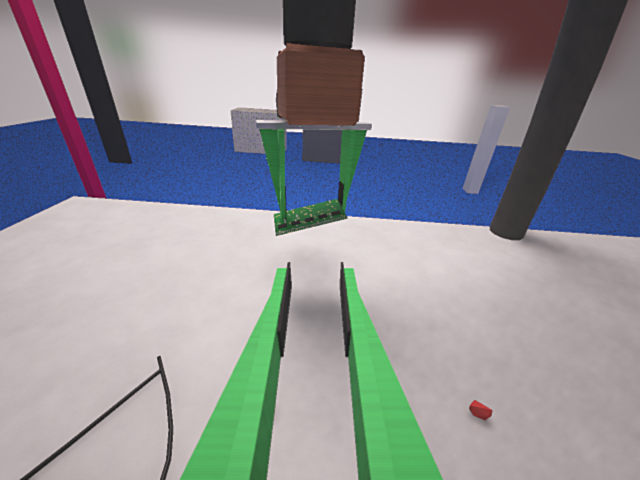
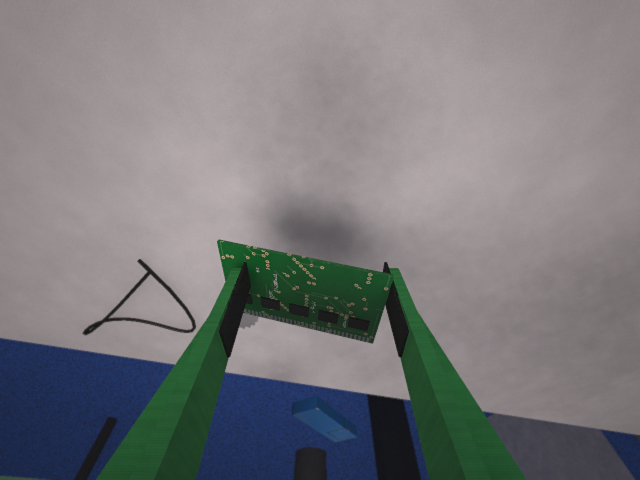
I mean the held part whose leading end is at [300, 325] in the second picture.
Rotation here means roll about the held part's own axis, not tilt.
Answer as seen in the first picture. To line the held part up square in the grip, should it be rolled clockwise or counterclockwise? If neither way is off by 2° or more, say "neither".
Clockwise

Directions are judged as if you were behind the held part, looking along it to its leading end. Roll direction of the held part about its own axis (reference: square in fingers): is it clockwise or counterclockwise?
Clockwise

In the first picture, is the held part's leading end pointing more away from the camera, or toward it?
Toward

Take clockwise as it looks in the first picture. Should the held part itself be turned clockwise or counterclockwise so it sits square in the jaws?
Clockwise

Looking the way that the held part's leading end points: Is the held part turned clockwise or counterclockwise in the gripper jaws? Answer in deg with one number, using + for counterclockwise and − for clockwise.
-13

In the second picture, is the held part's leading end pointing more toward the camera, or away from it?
Away
